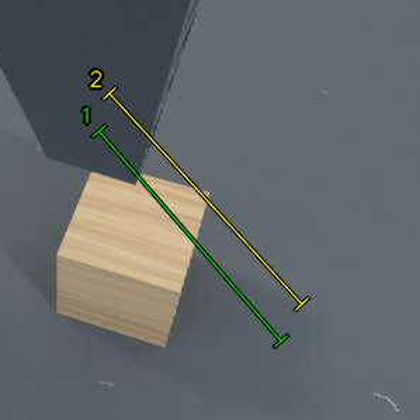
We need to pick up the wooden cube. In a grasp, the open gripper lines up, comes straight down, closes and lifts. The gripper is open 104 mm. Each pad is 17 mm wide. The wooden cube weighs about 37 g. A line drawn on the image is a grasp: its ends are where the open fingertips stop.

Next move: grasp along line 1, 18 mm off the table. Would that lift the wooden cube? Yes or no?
No
